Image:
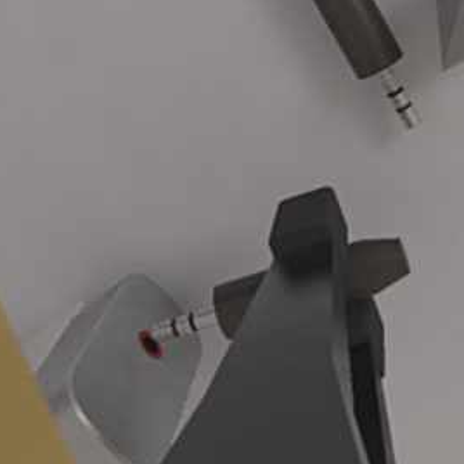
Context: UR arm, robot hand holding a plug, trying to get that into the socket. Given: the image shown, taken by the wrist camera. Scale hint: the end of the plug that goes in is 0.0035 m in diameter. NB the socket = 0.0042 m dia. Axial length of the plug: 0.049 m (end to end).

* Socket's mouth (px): (150, 344)
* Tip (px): (153, 334)
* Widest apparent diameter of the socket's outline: 22 px
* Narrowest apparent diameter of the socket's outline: 11 px
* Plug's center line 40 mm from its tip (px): (356, 270)
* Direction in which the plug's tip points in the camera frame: [-0.95, 0.31, 0.07]
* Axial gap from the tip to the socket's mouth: 4 mm
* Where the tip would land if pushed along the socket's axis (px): (137, 346)
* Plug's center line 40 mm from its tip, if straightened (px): (318, 207)
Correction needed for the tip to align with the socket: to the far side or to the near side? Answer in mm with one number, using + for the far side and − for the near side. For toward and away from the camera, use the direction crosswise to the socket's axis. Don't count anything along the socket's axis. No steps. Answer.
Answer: 4
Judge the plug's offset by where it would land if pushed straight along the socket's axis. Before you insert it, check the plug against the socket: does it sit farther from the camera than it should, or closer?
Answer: Closer
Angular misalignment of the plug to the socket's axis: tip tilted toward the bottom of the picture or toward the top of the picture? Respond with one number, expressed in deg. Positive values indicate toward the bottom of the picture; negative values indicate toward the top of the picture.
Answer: -19
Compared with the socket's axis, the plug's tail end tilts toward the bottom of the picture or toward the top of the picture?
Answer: Down
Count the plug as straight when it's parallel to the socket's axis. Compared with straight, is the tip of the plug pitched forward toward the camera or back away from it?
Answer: The tip is pitched forward toward the camera.
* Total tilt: 20 deg
